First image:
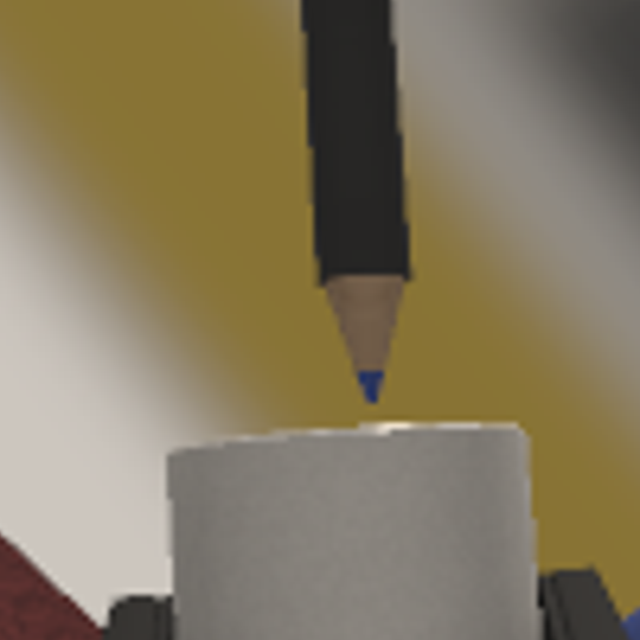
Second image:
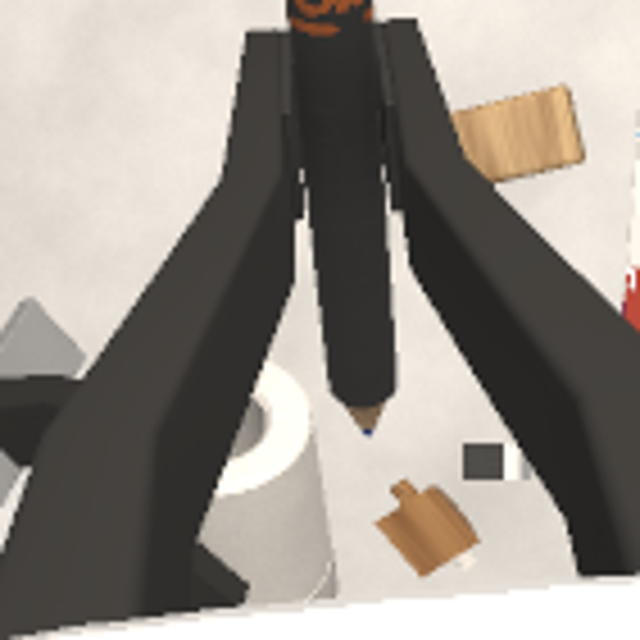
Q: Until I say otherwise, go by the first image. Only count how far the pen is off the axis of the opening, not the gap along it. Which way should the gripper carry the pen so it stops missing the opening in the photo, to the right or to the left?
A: It should carry it to the left.
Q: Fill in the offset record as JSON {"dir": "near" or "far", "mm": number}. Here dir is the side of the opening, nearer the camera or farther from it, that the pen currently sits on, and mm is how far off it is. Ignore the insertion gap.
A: {"dir": "far", "mm": 26.1}
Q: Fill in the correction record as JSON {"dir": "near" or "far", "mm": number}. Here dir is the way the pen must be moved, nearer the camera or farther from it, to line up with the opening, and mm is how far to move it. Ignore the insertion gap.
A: {"dir": "near", "mm": 26.1}
